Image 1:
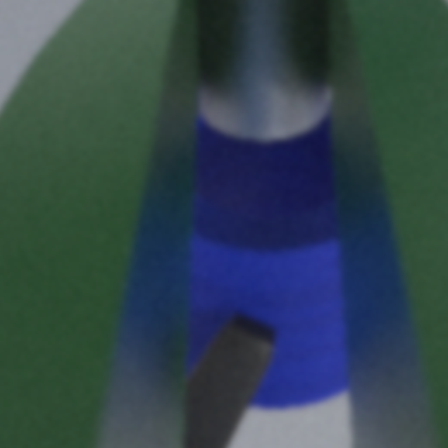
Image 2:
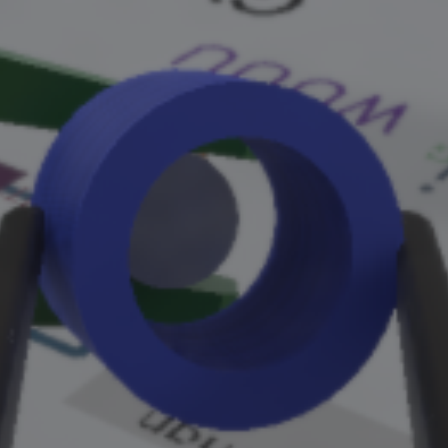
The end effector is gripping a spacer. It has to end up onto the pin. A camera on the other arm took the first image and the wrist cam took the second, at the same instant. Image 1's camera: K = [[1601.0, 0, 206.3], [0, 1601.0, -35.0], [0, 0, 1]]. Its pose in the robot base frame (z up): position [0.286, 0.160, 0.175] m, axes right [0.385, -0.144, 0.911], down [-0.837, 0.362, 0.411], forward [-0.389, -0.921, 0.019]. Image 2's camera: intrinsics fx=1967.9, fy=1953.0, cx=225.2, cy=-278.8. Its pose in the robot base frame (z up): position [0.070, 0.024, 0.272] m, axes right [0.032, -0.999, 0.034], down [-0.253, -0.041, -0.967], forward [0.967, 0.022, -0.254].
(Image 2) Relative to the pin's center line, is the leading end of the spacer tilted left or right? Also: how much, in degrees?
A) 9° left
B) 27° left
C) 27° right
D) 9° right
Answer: A
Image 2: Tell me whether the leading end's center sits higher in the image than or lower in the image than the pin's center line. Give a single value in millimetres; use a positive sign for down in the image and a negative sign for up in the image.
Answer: -1
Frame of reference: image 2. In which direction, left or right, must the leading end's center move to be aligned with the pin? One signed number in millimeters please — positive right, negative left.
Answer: 0
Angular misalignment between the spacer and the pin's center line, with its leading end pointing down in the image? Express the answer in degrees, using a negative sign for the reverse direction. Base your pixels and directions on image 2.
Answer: -1
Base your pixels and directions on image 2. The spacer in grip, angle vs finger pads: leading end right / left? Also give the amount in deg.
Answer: 14° left
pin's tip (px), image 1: x=263, y=103
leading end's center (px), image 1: x=270, y=152
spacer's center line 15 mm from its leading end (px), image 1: x=272, y=265
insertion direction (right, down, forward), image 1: [-0.03, -0.89, -0.46]
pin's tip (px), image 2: x=171, y=219
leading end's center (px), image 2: x=177, y=219
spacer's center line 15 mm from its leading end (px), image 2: x=221, y=242
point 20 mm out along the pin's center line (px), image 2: x=189, y=246
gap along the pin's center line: 5 mm
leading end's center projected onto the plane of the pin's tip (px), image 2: x=172, y=213
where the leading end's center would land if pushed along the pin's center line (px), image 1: x=269, y=102
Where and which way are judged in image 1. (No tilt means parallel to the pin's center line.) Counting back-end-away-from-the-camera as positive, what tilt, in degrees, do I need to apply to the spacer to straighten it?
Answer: -9 degrees
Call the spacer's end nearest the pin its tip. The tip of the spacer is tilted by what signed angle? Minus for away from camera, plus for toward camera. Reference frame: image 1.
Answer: +9°
